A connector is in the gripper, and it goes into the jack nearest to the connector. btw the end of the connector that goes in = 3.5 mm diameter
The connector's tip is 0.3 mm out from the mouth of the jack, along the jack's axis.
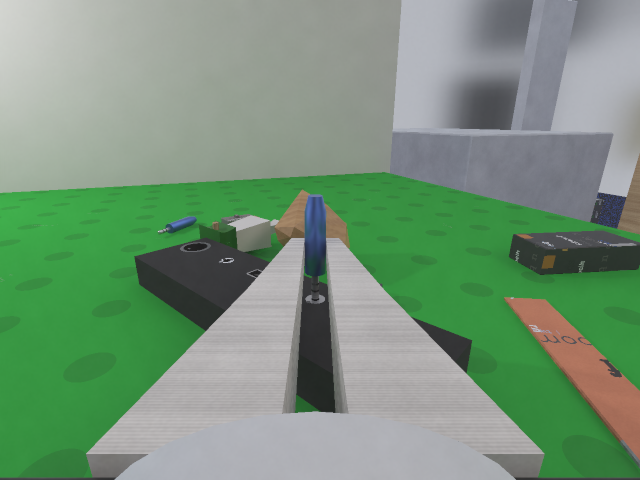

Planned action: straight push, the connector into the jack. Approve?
Yes. It's lined up and straight, so push it straight in.
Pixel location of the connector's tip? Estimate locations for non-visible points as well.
[315, 298]
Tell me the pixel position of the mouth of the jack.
[315, 299]
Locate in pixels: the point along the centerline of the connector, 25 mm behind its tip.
[315, 250]
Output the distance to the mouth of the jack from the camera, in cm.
17.1 cm
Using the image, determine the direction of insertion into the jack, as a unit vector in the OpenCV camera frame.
[0.00, 0.94, 0.33]
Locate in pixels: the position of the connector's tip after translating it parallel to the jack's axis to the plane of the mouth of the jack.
[315, 299]
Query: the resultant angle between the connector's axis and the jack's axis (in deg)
0
